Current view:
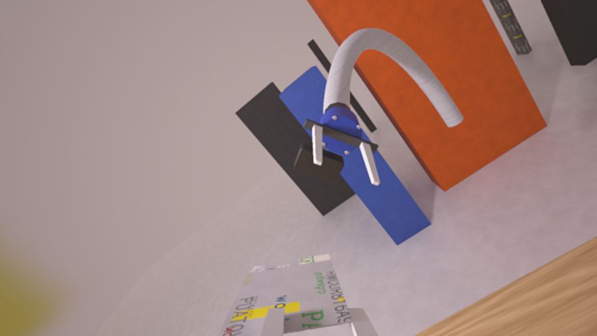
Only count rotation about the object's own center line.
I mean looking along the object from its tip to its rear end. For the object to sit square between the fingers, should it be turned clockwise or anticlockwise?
Anticlockwise
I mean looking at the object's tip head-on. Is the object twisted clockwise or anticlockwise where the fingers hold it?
Clockwise
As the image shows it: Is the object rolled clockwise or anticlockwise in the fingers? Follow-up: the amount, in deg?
Anticlockwise, 10°
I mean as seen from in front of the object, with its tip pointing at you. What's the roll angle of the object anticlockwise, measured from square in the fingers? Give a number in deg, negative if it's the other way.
-10
